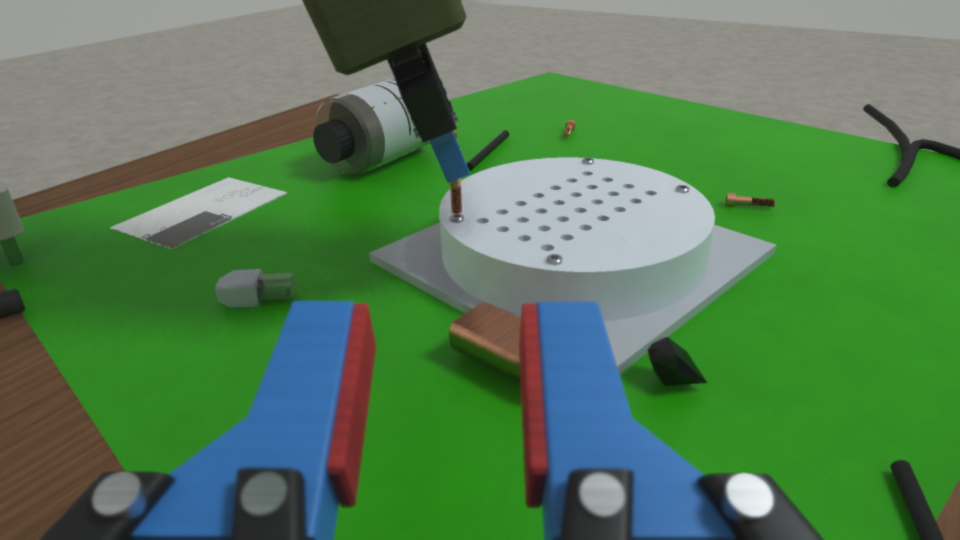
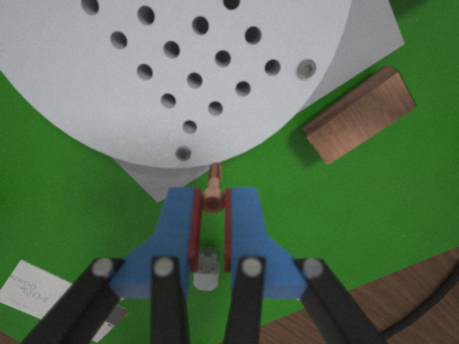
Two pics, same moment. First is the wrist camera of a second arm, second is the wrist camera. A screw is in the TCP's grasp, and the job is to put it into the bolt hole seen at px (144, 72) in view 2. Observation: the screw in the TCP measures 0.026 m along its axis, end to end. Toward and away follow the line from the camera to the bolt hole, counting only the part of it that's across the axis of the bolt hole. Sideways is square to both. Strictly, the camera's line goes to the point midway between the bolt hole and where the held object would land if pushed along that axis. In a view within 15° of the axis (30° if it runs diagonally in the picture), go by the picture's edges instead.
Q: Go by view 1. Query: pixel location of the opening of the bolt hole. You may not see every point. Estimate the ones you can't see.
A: [520, 203]

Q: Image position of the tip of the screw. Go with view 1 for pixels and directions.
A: [456, 212]

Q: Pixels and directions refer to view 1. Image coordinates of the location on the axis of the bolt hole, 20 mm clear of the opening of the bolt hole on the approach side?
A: [520, 165]

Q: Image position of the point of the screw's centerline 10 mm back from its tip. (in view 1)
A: [455, 191]

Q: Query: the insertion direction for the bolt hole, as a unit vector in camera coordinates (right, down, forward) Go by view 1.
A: [0.03, 0.87, 0.49]

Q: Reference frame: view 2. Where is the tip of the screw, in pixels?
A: [215, 167]

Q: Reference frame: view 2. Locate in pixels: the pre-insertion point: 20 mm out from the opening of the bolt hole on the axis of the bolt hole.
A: [128, 82]

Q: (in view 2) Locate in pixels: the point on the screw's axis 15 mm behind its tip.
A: [214, 186]

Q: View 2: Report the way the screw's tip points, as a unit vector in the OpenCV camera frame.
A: [0.00, -0.48, 0.88]

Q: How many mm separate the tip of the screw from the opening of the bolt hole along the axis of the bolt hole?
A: 11 mm

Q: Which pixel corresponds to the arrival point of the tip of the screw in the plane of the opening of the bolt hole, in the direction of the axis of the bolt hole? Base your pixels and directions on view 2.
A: [216, 155]

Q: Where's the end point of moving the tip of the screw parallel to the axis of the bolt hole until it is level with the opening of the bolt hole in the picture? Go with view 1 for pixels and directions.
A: [457, 233]

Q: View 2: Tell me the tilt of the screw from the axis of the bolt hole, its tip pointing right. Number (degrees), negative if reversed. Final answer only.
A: 0

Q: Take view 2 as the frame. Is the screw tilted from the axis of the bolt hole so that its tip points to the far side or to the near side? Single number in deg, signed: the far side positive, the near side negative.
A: 0

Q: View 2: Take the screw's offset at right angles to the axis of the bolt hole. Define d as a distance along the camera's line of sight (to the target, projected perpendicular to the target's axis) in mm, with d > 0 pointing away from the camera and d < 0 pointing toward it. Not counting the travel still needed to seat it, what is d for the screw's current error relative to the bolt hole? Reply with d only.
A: 19

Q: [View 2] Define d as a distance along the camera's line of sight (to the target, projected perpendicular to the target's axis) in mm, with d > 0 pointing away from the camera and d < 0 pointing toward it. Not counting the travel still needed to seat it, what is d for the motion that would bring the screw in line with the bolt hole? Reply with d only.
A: -19

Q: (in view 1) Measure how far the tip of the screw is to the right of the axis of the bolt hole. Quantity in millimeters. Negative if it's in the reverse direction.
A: -30
